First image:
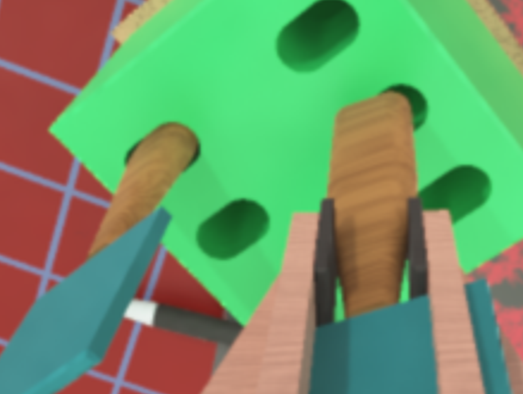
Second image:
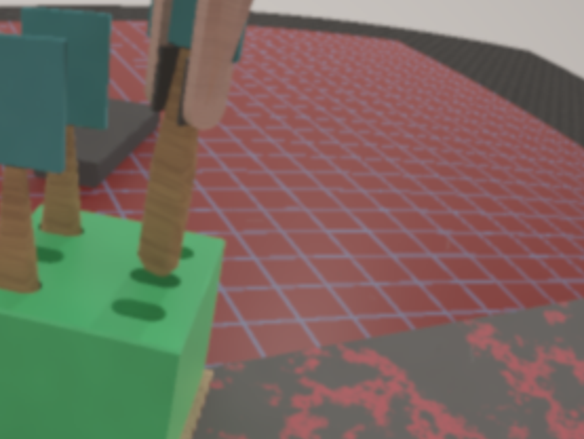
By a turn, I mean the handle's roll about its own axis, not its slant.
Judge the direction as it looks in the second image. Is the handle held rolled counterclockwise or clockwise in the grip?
counterclockwise
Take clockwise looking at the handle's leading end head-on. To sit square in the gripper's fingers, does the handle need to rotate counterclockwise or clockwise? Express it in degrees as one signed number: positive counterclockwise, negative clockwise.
18
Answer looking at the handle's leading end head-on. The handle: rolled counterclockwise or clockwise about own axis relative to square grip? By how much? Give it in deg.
clockwise, 18°
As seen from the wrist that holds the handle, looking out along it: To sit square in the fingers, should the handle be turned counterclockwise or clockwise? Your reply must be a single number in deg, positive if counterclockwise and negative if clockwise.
-18
